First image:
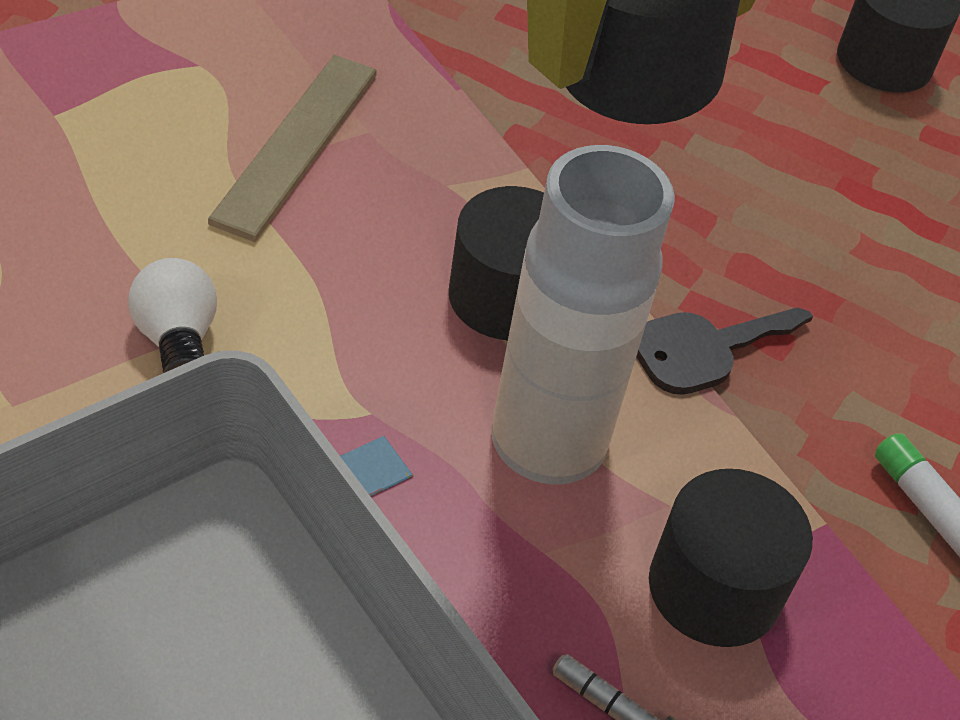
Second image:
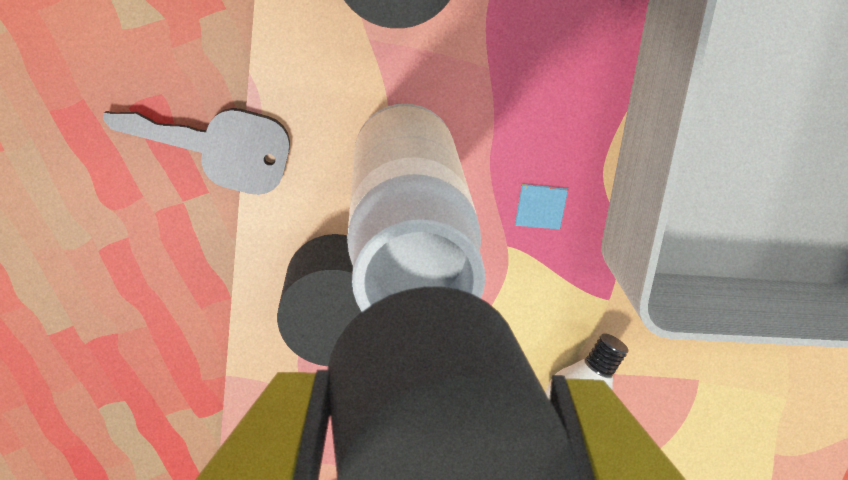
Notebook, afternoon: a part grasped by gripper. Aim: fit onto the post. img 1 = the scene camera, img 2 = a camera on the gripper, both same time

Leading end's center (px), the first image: (640, 64)
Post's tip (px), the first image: (611, 187)
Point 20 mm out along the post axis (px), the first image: (627, 123)
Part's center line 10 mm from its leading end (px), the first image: (645, 29)
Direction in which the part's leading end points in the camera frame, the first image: [-0.02, 0.58, 0.82]
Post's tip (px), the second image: (419, 282)
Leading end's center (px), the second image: (424, 372)
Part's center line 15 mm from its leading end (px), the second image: (439, 420)
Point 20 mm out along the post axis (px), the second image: (424, 326)
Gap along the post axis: 35.7 mm
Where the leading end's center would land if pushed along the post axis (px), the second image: (415, 286)
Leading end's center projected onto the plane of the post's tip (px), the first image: (611, 183)

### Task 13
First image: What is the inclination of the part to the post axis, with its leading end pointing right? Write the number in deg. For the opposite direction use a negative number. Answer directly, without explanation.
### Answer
4

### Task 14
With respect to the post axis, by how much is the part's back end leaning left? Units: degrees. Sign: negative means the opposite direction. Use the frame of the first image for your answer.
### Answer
4

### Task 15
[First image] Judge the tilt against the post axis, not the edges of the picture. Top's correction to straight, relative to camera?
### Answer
5° away from the camera.

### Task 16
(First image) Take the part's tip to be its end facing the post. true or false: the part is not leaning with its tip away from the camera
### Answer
false

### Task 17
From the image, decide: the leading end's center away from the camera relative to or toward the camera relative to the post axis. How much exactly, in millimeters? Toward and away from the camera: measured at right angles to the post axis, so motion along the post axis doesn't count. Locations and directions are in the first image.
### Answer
Away, 1.2 mm

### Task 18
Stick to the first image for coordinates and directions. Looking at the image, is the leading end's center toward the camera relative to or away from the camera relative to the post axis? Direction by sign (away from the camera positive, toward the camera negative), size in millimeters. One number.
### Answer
1.2

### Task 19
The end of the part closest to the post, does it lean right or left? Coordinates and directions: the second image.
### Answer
It leans left.

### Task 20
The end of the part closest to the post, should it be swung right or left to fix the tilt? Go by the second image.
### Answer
It should be swung right.
